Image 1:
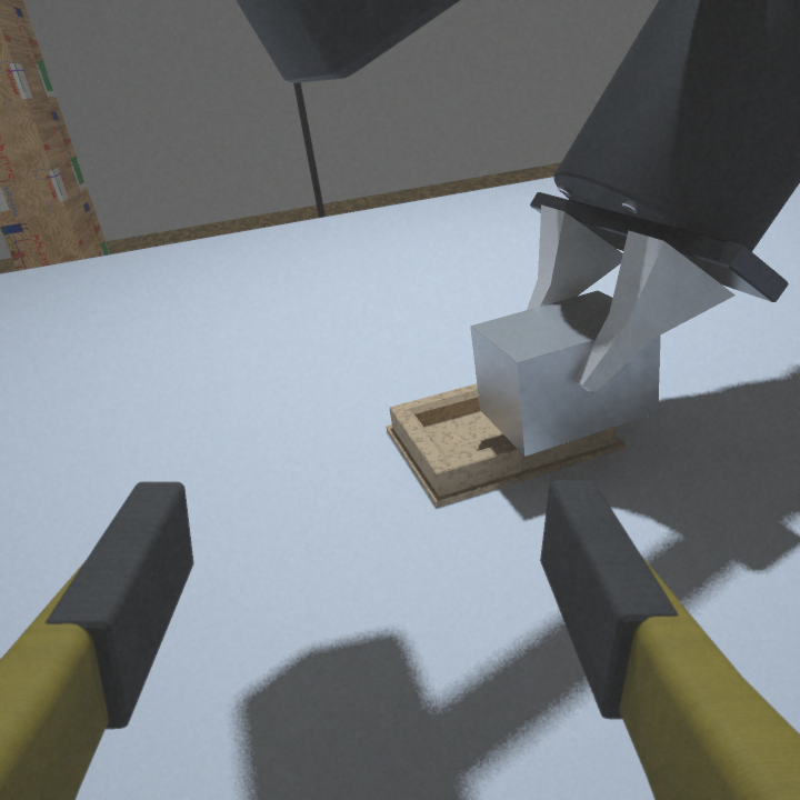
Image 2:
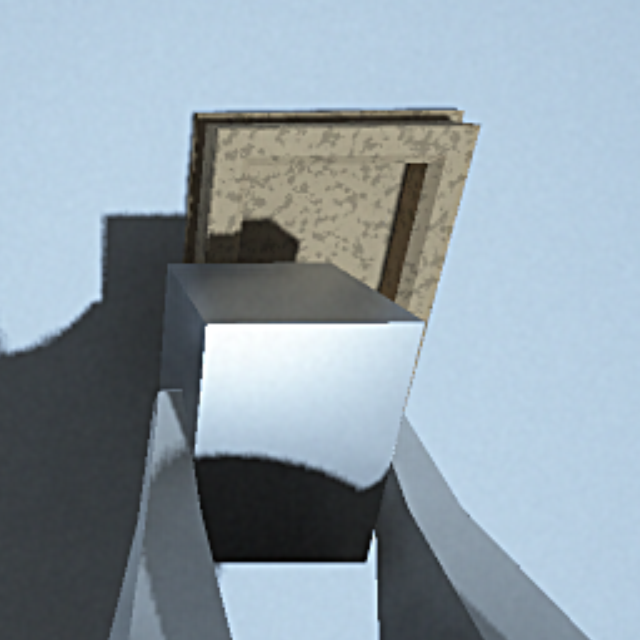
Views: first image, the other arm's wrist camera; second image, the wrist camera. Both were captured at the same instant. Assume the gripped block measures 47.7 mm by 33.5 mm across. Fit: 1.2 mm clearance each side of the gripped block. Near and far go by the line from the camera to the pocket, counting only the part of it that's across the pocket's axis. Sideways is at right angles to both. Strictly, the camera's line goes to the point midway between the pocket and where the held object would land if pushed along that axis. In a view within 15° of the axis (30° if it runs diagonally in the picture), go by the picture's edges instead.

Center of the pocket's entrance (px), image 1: [496, 412]
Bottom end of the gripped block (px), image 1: [565, 411]
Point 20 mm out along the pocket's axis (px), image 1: [492, 361]
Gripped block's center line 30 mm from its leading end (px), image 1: [561, 329]
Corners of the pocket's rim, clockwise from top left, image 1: [413, 409], [534, 376], [585, 415], [449, 455]
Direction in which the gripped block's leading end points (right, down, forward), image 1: [0.16, 0.87, 0.47]
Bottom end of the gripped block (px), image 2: [236, 367]
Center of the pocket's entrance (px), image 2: [321, 285]
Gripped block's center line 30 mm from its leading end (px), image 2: [288, 446]
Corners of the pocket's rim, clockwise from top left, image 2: [251, 167], [434, 164], [380, 386], [224, 388]
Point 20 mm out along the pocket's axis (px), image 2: [369, 323]
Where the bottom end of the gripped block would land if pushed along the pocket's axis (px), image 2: [232, 359]
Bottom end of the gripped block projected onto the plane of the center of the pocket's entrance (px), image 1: [565, 420]
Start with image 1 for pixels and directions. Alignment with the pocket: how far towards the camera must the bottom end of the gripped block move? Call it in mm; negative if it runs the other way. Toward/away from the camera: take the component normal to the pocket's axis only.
-7.4
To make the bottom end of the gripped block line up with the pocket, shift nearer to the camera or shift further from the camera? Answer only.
Further
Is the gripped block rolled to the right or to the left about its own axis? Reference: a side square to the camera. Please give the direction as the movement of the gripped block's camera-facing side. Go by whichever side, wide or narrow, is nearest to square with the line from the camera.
Right
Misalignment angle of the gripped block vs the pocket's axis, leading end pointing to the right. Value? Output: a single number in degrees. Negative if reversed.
1
